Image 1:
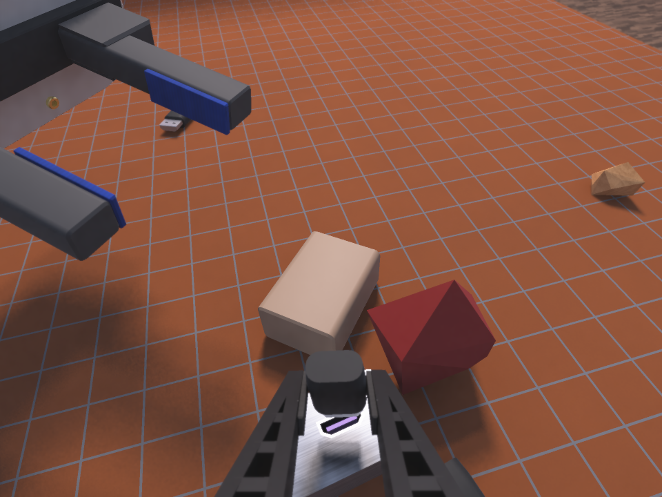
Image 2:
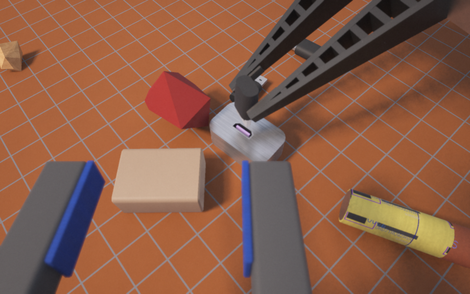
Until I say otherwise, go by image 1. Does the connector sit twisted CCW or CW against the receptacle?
It sits twisted 23° CW.

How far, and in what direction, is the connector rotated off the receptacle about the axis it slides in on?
23 degrees clockwise

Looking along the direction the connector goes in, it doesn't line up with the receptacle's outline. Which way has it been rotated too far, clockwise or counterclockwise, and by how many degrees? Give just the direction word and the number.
clockwise 23

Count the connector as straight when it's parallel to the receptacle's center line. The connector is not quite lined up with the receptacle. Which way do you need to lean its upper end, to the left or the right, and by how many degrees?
To the right, 3°

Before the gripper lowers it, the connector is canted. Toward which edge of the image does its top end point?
Left

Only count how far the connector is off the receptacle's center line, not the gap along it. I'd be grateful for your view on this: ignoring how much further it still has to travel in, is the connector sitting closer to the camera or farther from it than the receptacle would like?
closer

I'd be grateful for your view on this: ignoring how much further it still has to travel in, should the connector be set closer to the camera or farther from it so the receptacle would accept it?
farther

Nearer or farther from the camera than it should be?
nearer
